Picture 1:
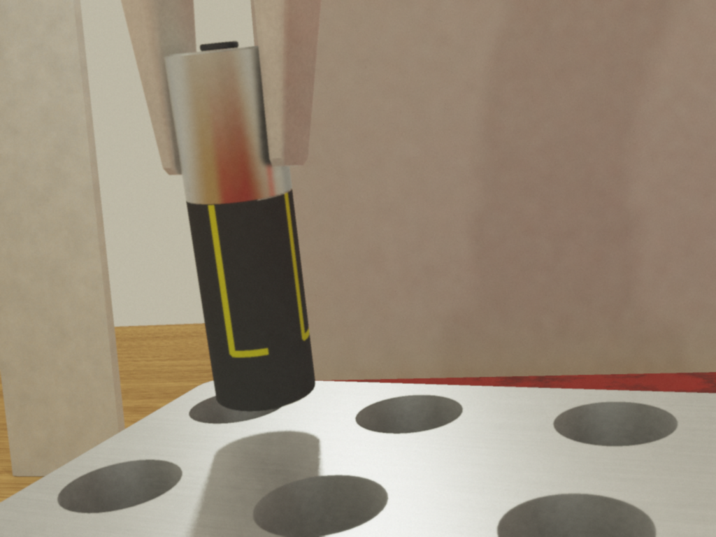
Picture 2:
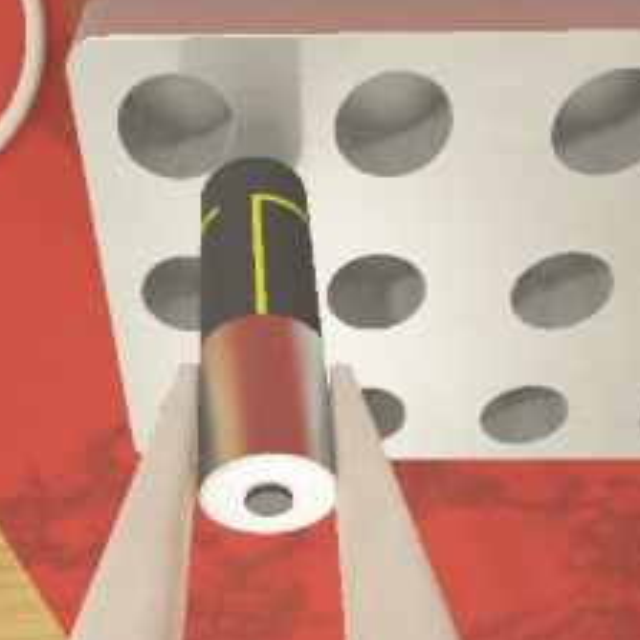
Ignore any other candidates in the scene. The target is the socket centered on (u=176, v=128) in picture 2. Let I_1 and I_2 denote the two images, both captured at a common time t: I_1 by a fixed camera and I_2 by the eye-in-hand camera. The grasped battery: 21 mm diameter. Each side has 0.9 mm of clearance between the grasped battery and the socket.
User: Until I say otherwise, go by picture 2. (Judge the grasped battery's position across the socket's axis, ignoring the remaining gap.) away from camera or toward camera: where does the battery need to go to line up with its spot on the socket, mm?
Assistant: toward camera, 9 mm
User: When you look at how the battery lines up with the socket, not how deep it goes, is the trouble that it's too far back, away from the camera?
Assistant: Yes
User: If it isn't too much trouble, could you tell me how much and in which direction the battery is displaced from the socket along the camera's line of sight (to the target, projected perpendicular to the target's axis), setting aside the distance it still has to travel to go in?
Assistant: 9 mm away from the camera
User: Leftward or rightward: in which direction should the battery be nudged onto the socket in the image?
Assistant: Leftward
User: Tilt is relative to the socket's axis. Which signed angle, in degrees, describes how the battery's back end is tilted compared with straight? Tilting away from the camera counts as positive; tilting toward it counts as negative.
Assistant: +3.3°
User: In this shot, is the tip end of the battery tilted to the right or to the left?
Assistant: It's tilted to the left.
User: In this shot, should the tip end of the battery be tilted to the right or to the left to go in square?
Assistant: It should be tilted to the right.
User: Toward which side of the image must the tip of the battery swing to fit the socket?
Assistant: Right
